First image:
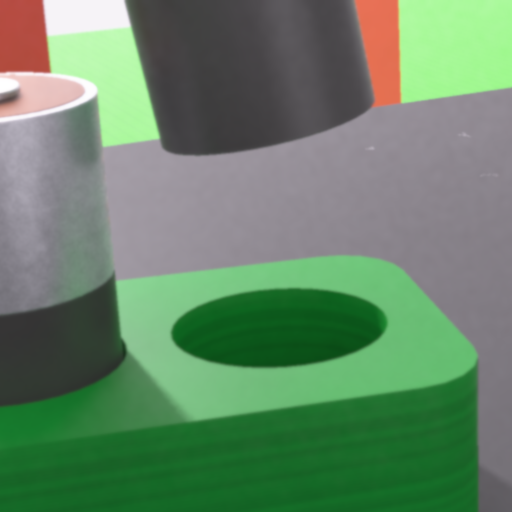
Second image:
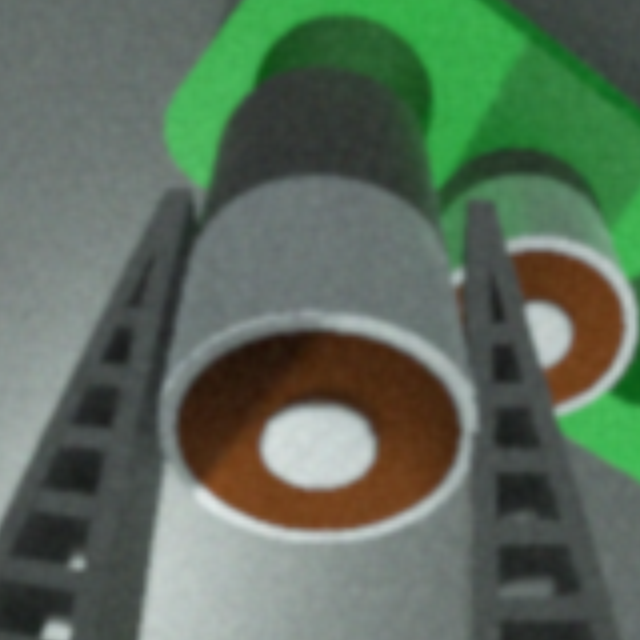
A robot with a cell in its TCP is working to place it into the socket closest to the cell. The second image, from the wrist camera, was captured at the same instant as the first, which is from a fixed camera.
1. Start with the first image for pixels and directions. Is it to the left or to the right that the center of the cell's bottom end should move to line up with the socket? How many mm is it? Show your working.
Tip at (269, 123), socket at (279, 325)
Gap along the axis ≈ 32.8 mm
Pushed straight in, it lands at (280, 325)
Its miss has a component of 0.6 px to the right
Scale that way ≈ 6.32 px/mm
Offset = 0.6 / 6.32 = 0.1 mm
Final answer: left, 0.1 mm
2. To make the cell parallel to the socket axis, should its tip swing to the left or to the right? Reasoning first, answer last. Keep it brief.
Tip at (269, 123)
10 mm back along its center line: (254, 58)
If it were straight, that would be at (265, 57)
The difference has a component of 11.4 px to the left
At about 6.75 px/mm, that's 11.4 / 6.75 = 1.7 mm
Its back end leans asin(1.7 / 10) = 10° that way, so its tip points to the right
Final answer: left
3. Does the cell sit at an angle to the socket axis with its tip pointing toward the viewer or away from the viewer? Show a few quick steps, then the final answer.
If it were straight, the cell would be seen about 76° from end-on
It's seen about 78° from end-on
Its back end leans 78 - 76 = 2° away from the viewer, so its tip points toward the viewer
Final answer: toward
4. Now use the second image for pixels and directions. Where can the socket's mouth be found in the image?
(342, 104)
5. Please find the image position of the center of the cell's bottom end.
(322, 164)
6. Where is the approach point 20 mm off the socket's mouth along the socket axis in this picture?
(331, 138)
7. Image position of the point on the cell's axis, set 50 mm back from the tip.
(319, 374)
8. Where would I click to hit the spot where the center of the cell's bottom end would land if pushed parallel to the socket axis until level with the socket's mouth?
(341, 104)
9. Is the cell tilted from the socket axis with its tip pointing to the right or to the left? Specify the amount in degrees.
left, 8 deg
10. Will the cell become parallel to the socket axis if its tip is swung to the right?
yes
